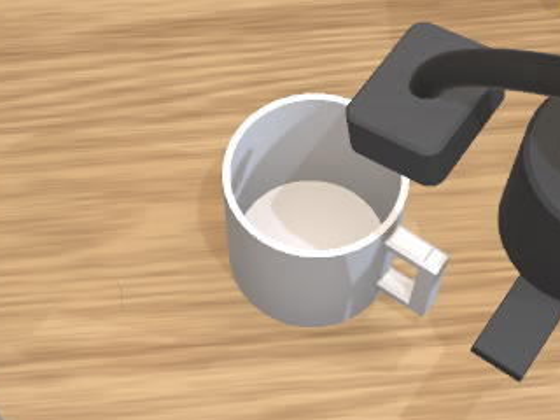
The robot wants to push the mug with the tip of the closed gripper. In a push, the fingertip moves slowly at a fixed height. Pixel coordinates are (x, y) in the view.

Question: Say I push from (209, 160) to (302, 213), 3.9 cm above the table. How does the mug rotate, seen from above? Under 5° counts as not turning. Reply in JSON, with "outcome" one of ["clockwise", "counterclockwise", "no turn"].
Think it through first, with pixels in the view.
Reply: In the view, it goes mostly right.
The center of mass is at (322, 226).
The push's line passes through the center of mass.
Pushing right, through the center of mass, slides it with almost no turn.
Answer: {"outcome": "no turn"}
